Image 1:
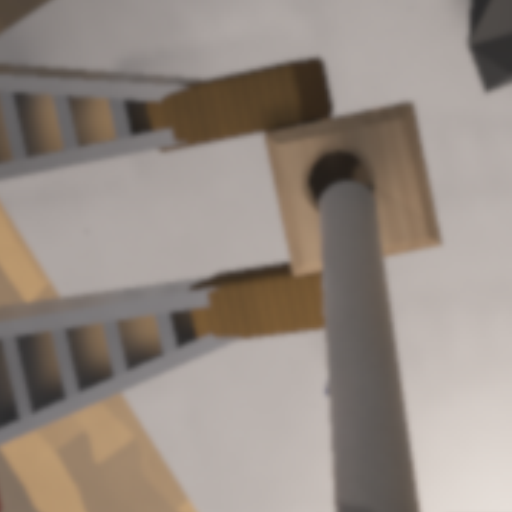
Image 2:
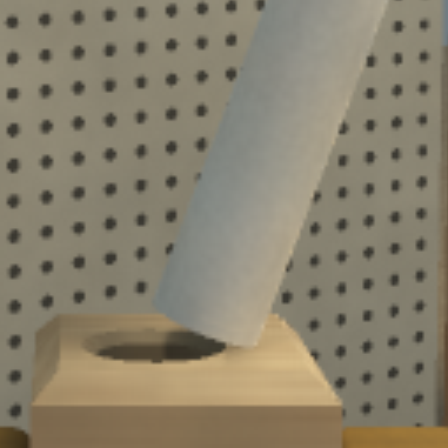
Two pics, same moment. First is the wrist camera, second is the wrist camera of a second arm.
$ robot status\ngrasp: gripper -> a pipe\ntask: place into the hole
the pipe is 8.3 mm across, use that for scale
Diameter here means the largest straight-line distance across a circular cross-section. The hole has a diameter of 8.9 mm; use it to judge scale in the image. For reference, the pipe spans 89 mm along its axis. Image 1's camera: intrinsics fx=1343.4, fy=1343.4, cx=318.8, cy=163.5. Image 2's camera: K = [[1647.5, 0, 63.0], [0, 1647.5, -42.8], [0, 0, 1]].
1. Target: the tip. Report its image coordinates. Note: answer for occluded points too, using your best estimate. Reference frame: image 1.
(347, 207)
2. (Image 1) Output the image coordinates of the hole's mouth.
(338, 181)
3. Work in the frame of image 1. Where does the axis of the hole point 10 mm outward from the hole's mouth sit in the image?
(339, 186)
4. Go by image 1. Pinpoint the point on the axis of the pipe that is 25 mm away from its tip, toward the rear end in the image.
(356, 294)
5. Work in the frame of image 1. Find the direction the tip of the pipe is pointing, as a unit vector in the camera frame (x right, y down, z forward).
[-0.02, -0.40, 0.91]
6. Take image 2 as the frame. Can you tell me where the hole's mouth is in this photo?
(152, 344)
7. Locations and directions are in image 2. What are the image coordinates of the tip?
(204, 322)
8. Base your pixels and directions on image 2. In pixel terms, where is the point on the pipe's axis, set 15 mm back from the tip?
(276, 133)
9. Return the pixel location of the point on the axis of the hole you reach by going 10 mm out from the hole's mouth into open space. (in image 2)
(152, 209)
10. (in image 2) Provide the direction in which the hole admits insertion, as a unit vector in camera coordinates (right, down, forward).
[0.00, 1.00, 0.00]
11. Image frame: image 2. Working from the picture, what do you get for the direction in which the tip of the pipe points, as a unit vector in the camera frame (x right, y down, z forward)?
[-0.35, 0.94, 0.04]
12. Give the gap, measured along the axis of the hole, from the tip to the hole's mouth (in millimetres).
1.6
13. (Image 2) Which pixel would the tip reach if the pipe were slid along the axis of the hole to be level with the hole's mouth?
(204, 343)
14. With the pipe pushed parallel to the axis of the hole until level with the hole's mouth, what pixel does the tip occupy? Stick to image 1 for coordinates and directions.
(347, 206)
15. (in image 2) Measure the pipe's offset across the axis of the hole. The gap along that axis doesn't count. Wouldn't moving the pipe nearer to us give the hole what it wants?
Yes
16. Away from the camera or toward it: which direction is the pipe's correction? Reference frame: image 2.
Toward the camera.
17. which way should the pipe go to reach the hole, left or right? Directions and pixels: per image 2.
left
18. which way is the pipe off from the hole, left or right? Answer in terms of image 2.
right
